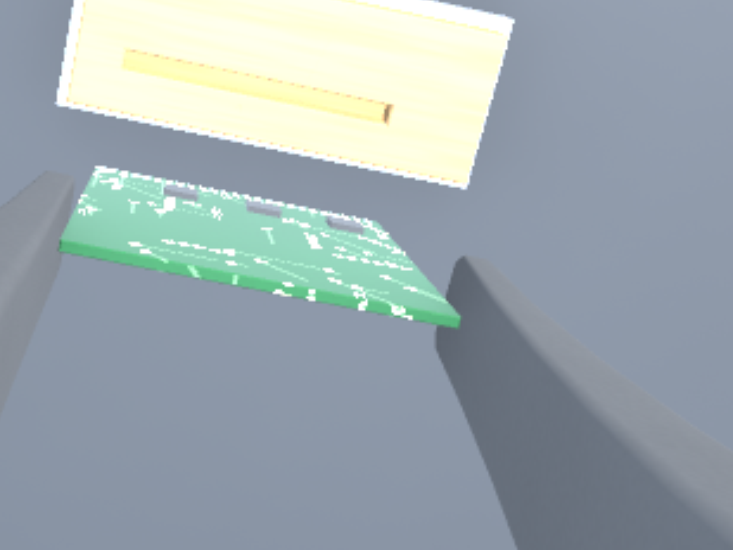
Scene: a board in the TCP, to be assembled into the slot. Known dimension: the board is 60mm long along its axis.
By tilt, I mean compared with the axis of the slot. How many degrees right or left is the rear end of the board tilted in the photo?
2.1° right.
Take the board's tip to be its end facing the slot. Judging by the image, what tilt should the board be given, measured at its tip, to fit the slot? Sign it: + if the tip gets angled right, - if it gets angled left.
2.1°
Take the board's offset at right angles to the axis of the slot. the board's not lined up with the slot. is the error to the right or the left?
to the left
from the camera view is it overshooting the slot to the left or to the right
to the left
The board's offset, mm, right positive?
-4.2 mm
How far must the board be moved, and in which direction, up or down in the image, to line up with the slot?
15.6 mm up
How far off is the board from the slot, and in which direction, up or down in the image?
15.6 mm down
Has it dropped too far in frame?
Yes
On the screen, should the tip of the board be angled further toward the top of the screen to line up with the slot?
Yes
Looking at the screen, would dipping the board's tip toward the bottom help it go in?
No
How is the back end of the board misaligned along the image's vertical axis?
Tilted up
